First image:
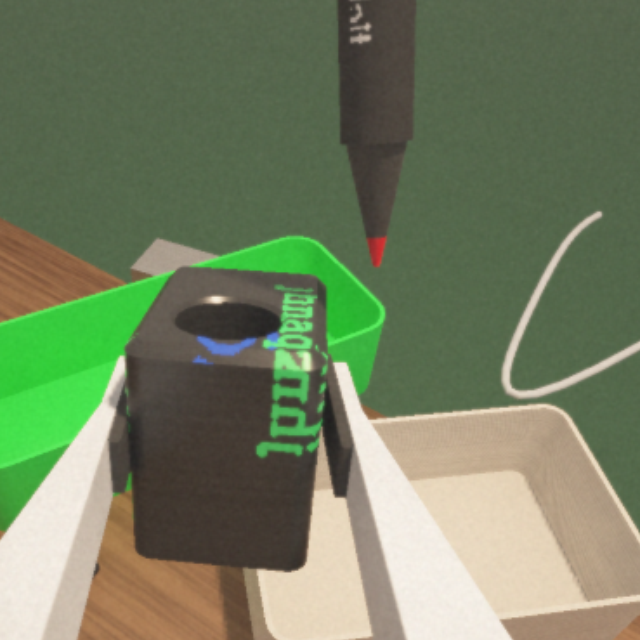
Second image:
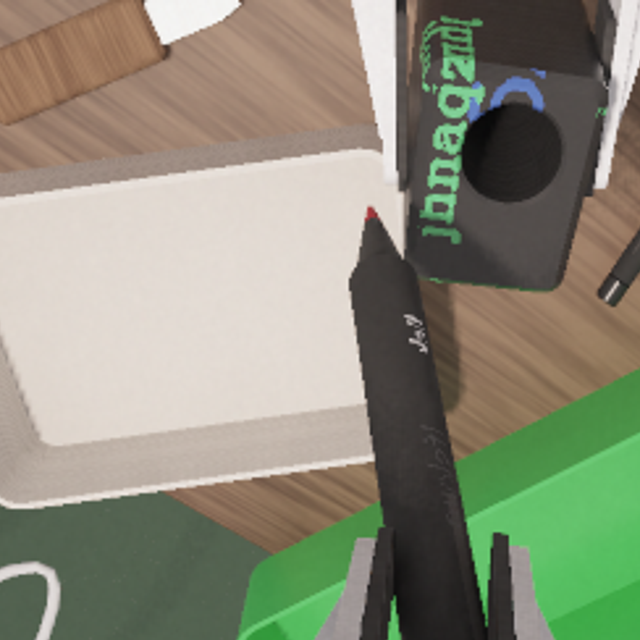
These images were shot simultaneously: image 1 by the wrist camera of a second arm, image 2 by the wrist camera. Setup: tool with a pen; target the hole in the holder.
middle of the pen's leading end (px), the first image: (376, 265)
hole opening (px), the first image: (228, 316)
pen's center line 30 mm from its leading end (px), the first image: (376, 47)
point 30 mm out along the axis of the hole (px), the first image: (234, 101)
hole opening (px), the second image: (511, 157)
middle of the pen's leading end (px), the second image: (370, 208)
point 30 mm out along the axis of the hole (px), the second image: (527, 268)
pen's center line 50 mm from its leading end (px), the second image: (411, 443)
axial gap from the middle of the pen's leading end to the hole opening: 7 mm
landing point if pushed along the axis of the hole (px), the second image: (370, 183)
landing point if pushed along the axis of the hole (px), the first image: (370, 309)
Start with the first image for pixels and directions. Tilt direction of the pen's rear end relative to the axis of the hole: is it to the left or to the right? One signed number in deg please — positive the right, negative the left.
-7.0
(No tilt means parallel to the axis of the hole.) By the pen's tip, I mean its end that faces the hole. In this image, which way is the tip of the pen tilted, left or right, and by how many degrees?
Right, 7.0 degrees
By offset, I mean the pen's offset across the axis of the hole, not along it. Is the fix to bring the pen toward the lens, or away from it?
Toward the lens, 7 mm.
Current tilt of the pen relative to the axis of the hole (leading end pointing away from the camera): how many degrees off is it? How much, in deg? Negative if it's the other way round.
-3.7
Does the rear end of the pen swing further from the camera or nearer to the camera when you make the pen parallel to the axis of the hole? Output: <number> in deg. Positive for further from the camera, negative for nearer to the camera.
-3.7
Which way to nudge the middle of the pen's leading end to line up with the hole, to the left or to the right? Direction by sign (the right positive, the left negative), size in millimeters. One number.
-22
